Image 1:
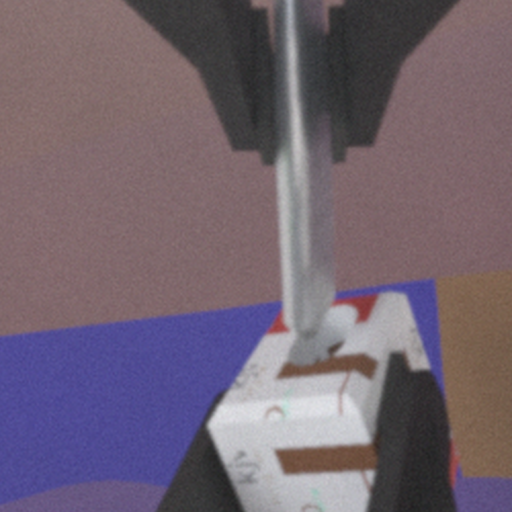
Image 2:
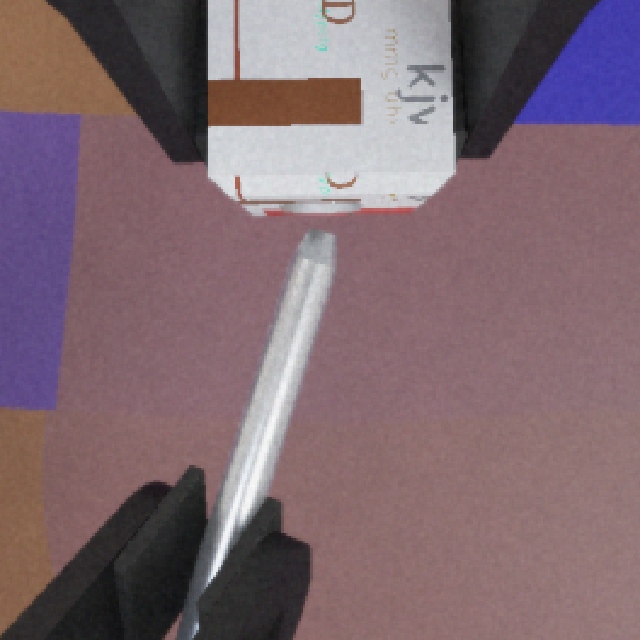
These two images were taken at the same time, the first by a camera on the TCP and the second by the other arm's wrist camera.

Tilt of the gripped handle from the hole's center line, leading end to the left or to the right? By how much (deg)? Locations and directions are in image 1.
Left, 16°
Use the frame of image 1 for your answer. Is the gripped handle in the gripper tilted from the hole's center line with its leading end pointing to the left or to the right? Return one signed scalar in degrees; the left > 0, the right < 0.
16
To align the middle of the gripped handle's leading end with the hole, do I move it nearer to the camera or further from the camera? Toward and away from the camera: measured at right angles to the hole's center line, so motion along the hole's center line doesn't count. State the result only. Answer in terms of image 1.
Further
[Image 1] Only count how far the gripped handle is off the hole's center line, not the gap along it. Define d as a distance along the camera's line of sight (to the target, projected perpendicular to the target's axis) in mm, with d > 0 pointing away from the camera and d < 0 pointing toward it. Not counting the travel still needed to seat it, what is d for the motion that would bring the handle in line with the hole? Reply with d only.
3
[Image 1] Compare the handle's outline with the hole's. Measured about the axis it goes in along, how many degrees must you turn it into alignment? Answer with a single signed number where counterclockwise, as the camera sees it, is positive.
+5 degrees
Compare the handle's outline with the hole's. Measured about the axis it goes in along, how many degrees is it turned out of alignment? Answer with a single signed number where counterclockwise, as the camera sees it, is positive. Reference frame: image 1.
-5 degrees
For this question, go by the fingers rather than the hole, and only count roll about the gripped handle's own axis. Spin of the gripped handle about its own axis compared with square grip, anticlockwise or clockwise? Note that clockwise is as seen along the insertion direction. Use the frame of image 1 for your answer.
Clockwise
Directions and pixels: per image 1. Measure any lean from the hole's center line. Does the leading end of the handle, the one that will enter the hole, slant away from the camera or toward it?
away
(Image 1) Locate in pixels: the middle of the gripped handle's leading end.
[310, 326]
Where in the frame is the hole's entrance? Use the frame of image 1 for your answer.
[323, 333]
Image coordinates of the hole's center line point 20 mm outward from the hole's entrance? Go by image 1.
[287, 236]
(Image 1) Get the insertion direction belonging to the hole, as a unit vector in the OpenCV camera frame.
[0.32, 0.91, 0.26]
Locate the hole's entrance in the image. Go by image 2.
[321, 207]
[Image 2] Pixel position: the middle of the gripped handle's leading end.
[322, 233]
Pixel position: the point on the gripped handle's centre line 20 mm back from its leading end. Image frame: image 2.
[276, 382]
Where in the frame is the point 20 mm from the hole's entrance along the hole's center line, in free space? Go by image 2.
[323, 358]
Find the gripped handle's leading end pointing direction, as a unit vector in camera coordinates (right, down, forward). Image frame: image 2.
[0.29, -0.95, 0.12]
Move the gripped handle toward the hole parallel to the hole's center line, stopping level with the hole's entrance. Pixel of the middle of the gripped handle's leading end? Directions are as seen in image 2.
[322, 206]
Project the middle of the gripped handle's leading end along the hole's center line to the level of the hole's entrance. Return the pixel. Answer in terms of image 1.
[317, 343]
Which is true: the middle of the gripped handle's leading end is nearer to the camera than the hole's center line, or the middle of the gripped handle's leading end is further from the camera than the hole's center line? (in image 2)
Nearer
